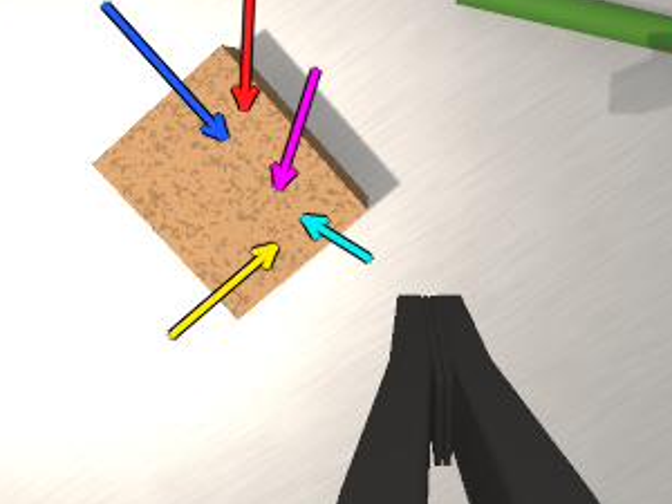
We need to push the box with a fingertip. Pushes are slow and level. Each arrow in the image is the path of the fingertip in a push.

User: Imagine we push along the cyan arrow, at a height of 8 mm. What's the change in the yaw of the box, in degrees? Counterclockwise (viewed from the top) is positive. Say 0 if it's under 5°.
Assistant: 0
